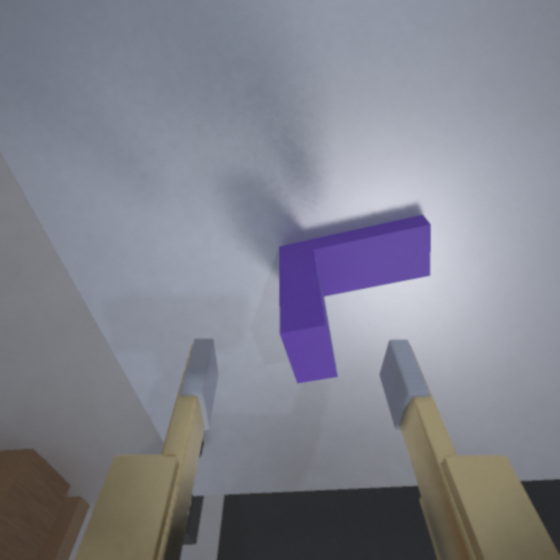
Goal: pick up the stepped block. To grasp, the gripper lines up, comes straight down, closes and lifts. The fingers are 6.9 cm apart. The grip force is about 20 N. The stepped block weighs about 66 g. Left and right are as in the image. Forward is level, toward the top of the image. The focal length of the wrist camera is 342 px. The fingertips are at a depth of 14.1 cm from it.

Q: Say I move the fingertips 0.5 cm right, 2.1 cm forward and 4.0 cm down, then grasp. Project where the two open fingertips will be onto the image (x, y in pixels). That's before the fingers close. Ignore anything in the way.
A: (234, 261) and (380, 262)

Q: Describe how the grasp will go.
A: A finger catches its edge, and pushes it aside.
